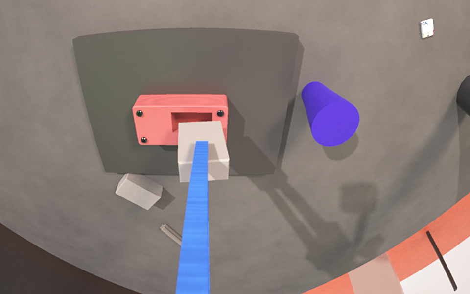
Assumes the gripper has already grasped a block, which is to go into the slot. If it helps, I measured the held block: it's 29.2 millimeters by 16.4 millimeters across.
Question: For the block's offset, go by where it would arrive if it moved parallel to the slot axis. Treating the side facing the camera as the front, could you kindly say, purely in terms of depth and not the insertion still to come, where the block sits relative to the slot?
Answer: In front of it
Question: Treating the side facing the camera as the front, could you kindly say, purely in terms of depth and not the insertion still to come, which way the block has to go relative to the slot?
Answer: Toward the back
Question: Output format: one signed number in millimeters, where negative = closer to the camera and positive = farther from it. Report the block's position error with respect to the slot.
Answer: -2
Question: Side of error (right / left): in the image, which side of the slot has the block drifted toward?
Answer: Right
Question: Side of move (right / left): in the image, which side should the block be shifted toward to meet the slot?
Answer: Left
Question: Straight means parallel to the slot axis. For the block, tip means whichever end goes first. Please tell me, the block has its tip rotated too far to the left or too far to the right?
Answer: Too far to the left.
